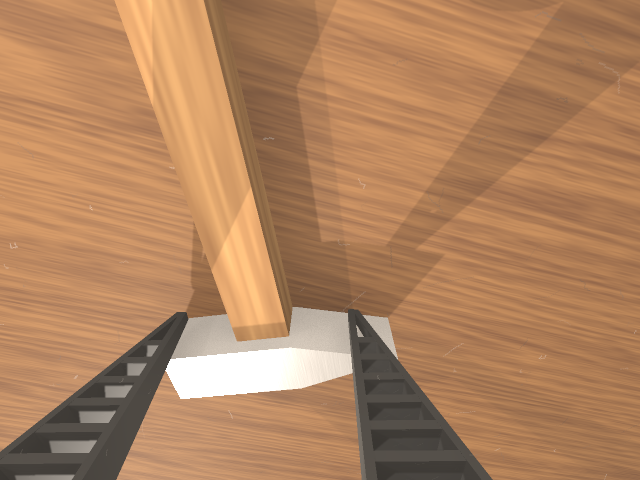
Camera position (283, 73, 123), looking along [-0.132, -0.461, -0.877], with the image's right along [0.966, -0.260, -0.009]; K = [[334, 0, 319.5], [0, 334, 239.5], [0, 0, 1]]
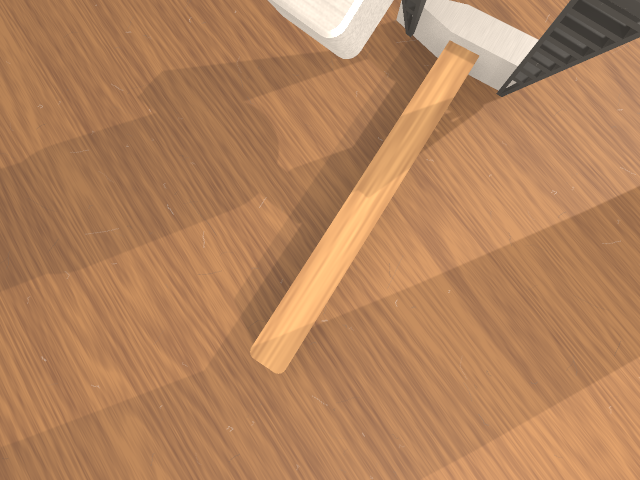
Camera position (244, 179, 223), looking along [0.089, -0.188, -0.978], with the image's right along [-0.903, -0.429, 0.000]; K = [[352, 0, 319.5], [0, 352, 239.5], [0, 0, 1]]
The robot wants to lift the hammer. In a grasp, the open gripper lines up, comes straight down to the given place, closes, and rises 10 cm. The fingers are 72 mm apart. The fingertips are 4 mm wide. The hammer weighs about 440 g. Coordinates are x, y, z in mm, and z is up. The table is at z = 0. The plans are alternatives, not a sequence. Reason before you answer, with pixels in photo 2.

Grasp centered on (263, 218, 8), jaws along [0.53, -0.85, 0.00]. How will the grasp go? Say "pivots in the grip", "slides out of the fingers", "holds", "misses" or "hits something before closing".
Open fingertips: (257, 300) and (267, 429)
Their height above the table: 8 mm
Way in: clear.
The fingers overlap it by 11 mm from their tips.
They meet a corner or a slope.
That's too steep for friction to hold.
Answer: slides out of the fingers

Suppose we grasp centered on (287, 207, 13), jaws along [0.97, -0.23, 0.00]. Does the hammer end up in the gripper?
Open fingertips: (186, 288) and (279, 368)
Their height above the table: 13 mm
Way in: a finger hits the hammer at (281, 366).
Answer: No
